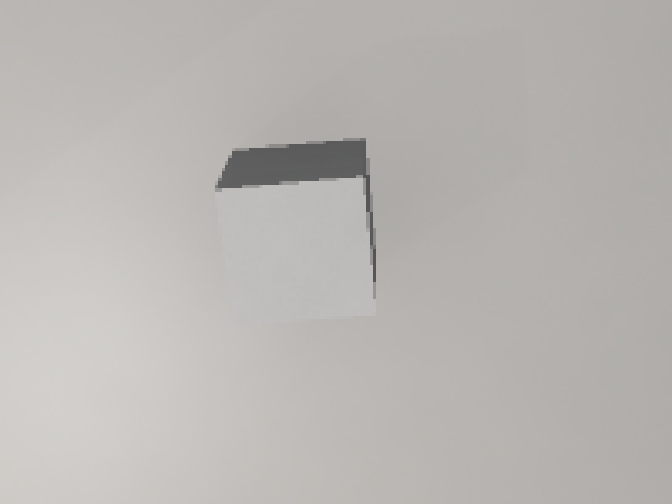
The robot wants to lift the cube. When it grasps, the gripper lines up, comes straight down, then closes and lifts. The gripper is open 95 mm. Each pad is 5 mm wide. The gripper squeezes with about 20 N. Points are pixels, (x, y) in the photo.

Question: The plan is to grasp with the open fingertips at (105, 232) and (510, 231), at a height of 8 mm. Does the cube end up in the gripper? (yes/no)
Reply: yes
